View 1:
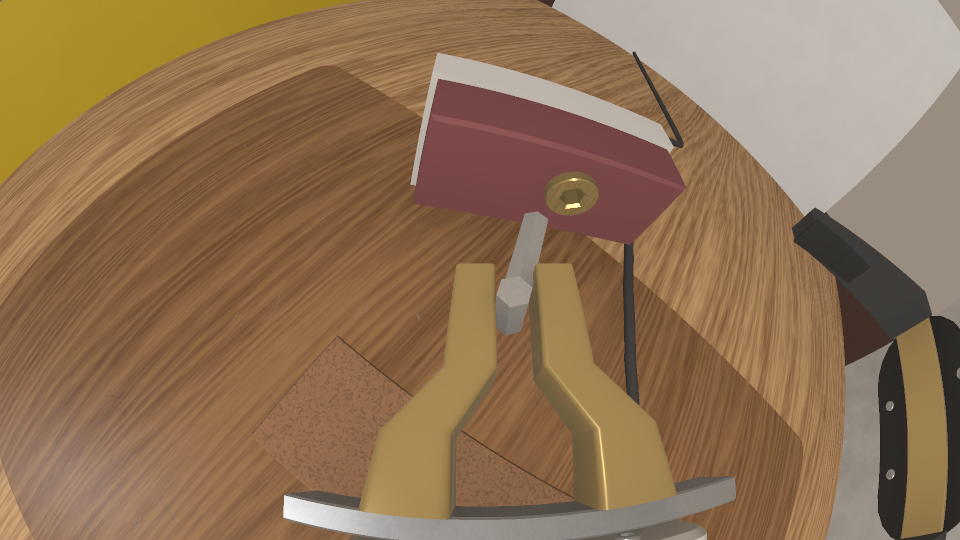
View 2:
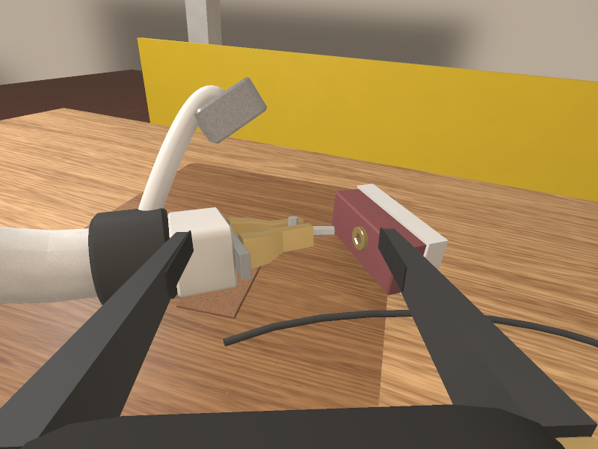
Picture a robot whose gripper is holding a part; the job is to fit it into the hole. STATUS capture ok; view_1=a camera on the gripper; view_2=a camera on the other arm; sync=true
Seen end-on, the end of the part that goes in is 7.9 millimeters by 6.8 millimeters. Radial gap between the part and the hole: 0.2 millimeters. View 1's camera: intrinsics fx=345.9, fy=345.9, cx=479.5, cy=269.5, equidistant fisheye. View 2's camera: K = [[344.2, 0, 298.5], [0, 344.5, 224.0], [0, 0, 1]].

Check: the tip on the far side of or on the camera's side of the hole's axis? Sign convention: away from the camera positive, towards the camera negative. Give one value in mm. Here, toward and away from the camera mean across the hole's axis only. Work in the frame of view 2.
+11.6

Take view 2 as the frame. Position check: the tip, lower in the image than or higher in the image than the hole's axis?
higher

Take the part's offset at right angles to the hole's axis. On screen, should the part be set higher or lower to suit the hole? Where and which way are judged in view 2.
lower

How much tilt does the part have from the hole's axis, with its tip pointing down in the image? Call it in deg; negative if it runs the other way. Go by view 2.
+8

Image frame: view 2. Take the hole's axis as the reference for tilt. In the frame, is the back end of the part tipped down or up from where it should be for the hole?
up

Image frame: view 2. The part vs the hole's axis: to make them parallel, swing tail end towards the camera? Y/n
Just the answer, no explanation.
yes

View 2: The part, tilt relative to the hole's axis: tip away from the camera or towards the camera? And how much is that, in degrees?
15 deg towards

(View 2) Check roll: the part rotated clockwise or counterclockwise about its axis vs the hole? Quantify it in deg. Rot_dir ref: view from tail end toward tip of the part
15 deg counterclockwise

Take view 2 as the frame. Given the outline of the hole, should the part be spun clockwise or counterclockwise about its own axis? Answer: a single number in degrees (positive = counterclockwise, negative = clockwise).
-15
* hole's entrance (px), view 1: (572, 198)
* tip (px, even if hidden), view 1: (535, 219)
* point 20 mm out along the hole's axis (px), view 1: (583, 250)
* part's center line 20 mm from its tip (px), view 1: (520, 276)
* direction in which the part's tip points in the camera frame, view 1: [0.28, -0.80, 0.53]
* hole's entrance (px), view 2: (357, 238)
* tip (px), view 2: (334, 230)
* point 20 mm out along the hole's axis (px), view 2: (333, 242)
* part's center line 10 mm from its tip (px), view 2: (321, 230)
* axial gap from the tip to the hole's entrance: 12.4 mm
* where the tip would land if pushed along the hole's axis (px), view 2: (348, 228)
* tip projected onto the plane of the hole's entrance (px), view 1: (531, 188)
